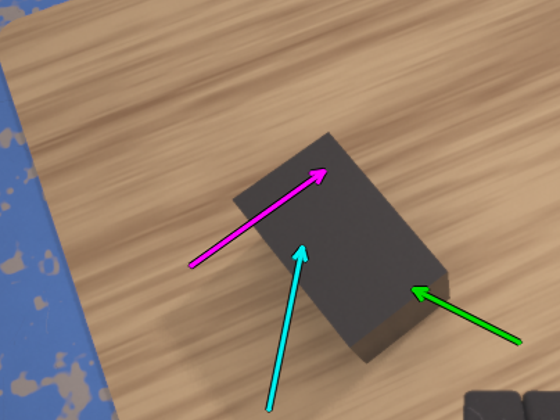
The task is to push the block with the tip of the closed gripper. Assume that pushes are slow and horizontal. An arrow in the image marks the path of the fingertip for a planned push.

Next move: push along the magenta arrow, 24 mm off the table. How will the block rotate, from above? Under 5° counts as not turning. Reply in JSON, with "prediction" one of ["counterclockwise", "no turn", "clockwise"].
{"prediction": "clockwise"}
